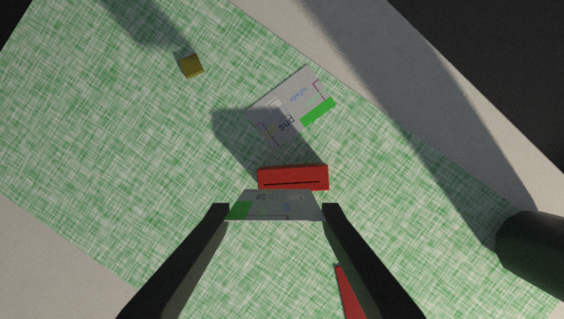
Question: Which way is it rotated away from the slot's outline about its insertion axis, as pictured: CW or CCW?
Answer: CW
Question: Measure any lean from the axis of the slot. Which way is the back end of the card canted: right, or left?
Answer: It's canted right.
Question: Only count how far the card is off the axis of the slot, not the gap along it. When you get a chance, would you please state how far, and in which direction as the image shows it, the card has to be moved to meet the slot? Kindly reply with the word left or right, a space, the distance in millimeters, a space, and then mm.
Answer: right 11.3 mm
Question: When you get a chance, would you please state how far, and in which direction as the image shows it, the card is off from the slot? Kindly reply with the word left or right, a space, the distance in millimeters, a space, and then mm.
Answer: left 11.3 mm
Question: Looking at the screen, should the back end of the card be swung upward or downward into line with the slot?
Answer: upward
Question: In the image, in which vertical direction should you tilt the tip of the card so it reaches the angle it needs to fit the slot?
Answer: Down
